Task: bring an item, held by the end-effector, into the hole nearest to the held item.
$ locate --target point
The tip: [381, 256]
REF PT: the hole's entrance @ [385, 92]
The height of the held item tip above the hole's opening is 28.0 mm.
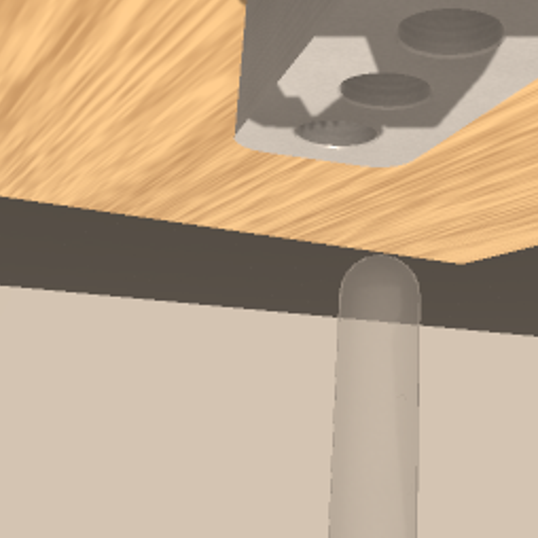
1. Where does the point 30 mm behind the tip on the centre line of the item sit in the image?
[375, 458]

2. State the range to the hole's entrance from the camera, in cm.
14.7 cm

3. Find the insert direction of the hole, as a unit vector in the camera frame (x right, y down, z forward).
[0.00, -0.94, 0.35]

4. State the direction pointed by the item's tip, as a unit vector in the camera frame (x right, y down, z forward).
[0.01, -0.94, 0.35]

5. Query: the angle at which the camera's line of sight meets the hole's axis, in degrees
68 degrees

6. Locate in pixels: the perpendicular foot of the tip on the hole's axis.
[381, 255]

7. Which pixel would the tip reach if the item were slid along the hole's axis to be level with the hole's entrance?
[384, 93]

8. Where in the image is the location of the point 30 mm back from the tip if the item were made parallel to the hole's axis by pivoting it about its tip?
[376, 458]

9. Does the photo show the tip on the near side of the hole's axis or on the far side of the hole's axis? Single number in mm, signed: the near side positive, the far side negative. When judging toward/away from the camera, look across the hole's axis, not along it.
-0.6
